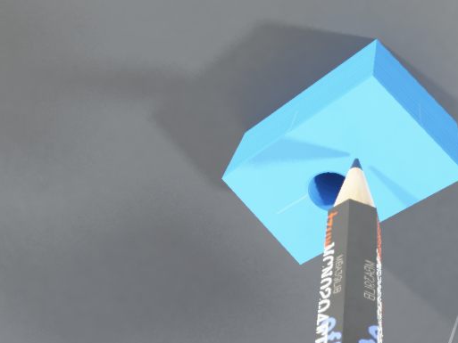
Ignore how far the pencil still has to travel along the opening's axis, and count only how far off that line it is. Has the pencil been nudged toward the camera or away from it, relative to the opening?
Toward it
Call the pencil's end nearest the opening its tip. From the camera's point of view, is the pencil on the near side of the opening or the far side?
The near side.
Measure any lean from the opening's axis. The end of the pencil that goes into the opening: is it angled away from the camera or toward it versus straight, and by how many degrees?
Toward the camera, 7°
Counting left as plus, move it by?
4.3 mm
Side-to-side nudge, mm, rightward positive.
-4.3 mm
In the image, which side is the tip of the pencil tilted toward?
Left
